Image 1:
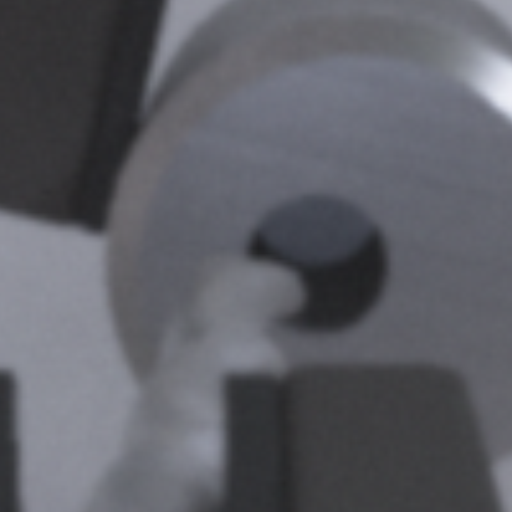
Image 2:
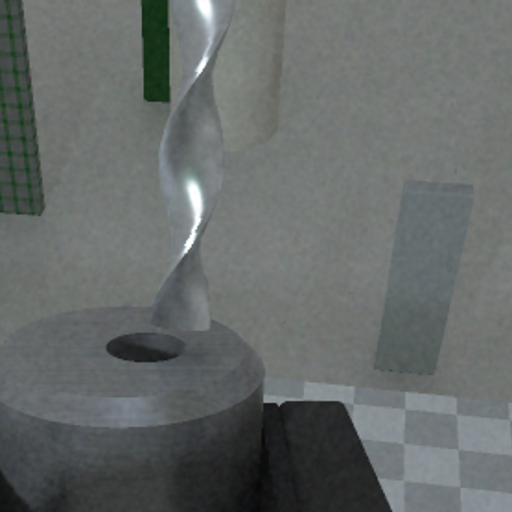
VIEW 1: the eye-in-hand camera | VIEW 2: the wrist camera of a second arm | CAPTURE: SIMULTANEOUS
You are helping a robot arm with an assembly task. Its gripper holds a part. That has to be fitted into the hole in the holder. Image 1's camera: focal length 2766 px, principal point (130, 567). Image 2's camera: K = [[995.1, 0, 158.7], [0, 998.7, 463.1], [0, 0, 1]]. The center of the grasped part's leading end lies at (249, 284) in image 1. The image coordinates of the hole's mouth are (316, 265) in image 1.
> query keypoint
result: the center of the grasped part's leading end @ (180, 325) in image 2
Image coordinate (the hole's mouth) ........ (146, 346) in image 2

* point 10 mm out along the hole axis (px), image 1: (316, 308)
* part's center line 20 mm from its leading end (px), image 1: (214, 381)
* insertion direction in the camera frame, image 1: [0.06, -0.31, 0.95]
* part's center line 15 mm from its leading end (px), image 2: (191, 161)
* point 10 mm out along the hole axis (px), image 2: (145, 241)
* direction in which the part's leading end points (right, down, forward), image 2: [-0.06, 0.89, 0.46]
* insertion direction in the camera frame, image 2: [0.00, 0.88, 0.47]
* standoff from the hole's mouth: 1.5 mm
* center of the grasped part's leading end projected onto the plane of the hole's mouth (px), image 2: (180, 341)
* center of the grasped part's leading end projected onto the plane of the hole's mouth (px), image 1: (250, 278)
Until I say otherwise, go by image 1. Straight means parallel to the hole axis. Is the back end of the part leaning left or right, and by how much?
Left, 3°
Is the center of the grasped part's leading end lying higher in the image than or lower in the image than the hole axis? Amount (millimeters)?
0.7 mm lower
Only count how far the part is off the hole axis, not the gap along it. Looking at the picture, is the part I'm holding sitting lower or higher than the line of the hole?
lower
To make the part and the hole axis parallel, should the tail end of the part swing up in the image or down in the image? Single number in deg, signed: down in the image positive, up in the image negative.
0
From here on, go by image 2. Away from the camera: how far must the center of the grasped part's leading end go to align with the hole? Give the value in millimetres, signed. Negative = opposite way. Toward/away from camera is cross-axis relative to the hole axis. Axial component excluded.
-1.5
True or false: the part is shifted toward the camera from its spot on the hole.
False
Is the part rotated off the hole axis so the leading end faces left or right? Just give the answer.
left
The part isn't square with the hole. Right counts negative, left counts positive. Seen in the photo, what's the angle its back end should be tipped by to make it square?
3°
